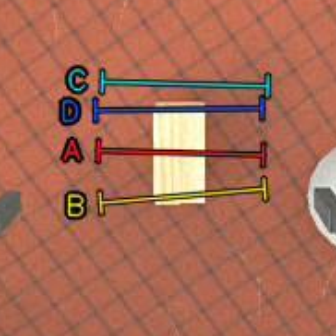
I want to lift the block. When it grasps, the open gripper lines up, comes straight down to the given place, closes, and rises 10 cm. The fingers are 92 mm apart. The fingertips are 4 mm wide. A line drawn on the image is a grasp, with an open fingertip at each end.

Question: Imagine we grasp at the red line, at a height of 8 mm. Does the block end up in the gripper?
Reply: Yes
